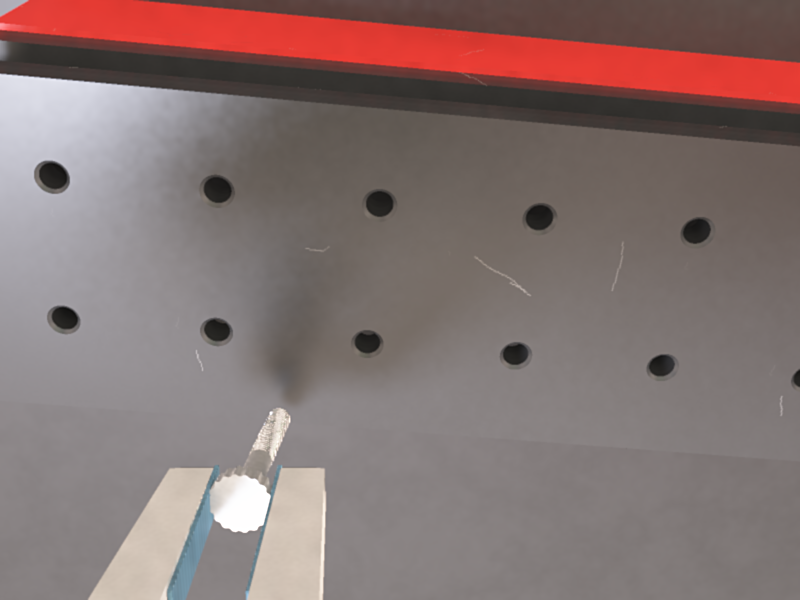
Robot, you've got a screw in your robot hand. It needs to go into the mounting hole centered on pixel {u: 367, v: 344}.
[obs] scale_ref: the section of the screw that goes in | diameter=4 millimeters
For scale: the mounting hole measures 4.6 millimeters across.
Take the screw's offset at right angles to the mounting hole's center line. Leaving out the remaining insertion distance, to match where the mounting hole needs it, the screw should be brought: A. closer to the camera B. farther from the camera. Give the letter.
A

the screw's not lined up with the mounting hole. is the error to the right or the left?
to the left

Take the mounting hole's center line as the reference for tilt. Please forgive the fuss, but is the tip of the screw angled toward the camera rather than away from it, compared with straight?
No

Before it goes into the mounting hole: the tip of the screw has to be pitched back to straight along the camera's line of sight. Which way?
Toward the lens

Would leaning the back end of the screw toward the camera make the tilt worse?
Yes

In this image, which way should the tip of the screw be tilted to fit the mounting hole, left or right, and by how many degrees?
Left, 6 degrees

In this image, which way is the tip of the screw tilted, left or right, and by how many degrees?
Right, 6 degrees
